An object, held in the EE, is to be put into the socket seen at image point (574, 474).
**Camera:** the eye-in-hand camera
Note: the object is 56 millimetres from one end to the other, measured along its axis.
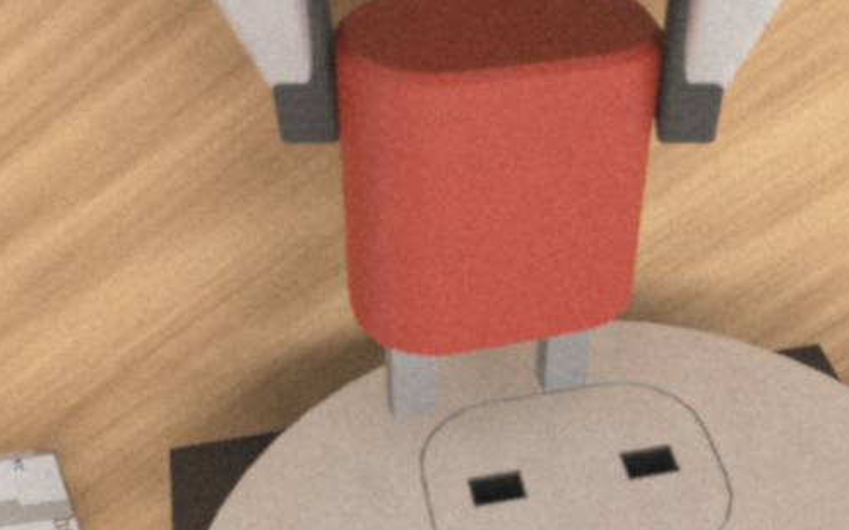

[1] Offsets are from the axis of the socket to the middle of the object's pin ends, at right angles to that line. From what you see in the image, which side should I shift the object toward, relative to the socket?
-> The right
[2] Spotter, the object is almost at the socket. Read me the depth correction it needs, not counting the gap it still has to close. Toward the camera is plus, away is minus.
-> +8.8 mm
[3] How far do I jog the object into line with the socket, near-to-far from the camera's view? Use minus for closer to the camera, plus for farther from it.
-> -8.8 mm
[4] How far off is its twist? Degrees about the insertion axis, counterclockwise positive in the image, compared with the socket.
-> +6
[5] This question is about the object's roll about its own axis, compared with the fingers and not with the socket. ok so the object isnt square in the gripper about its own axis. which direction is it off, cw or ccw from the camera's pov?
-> ccw
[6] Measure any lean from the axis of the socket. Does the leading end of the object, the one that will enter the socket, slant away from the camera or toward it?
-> toward
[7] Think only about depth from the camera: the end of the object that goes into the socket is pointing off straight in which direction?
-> Toward the camera
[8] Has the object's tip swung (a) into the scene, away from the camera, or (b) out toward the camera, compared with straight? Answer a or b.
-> b
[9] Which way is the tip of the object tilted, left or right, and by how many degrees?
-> Left, 2 degrees
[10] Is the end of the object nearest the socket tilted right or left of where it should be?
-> left
